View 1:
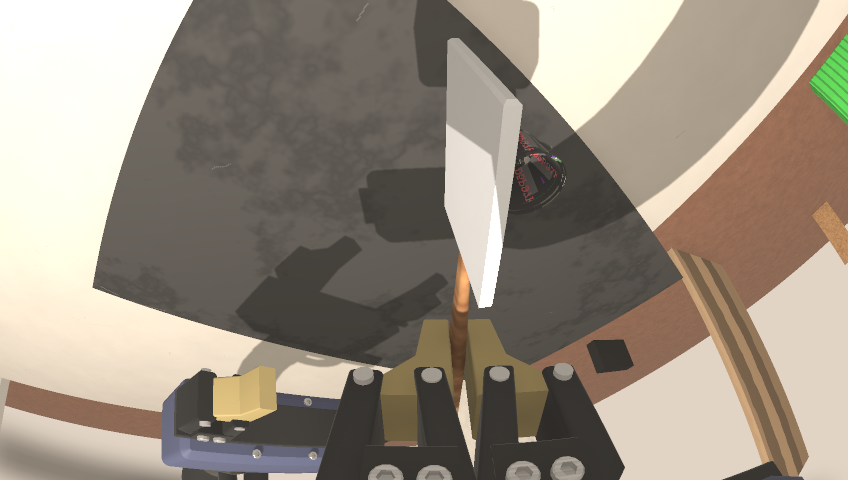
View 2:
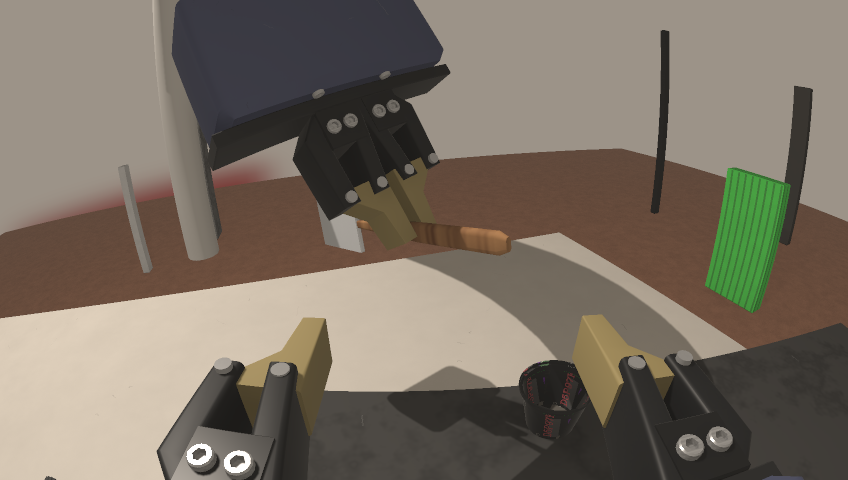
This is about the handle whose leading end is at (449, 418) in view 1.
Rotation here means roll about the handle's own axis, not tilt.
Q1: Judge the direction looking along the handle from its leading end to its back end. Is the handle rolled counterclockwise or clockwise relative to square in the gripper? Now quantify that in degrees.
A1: Clockwise, 10°

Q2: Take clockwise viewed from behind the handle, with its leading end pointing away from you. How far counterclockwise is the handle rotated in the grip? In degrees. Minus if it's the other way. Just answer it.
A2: 10
